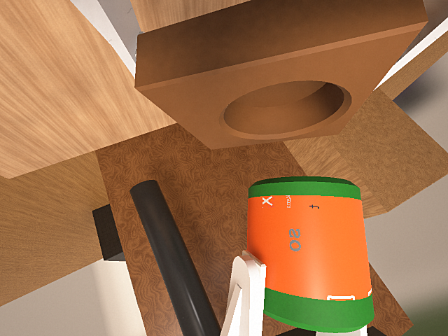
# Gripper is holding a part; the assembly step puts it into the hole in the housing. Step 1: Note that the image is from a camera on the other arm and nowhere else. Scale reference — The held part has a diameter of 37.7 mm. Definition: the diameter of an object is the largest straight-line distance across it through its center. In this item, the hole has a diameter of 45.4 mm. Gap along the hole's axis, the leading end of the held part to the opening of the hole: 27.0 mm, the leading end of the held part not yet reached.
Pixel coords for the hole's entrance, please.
(280, 118)

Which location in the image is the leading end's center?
(298, 185)

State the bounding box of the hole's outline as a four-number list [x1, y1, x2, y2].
[224, 85, 344, 138]

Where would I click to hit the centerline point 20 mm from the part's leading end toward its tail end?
(301, 241)

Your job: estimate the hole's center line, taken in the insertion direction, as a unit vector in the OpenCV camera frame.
[-0.04, -0.98, 0.20]

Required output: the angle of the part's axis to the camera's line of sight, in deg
81

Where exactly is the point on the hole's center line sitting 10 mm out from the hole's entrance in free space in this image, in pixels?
(282, 142)

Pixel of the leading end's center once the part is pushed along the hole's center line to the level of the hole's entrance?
(291, 118)

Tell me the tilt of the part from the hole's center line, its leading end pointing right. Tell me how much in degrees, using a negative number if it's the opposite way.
+4

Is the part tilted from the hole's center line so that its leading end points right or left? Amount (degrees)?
4° right

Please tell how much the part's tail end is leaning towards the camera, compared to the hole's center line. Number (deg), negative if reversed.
+4
